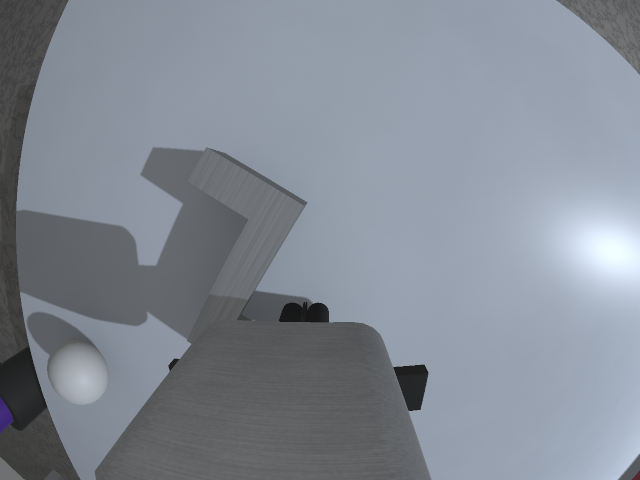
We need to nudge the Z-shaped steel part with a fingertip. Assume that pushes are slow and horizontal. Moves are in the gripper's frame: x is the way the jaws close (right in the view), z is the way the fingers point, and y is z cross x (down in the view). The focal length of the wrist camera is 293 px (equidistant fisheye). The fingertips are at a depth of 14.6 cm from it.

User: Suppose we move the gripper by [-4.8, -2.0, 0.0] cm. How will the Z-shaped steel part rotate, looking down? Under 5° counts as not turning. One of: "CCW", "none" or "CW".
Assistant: CW

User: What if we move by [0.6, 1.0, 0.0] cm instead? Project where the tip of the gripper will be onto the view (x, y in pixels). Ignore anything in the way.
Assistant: [318, 333]
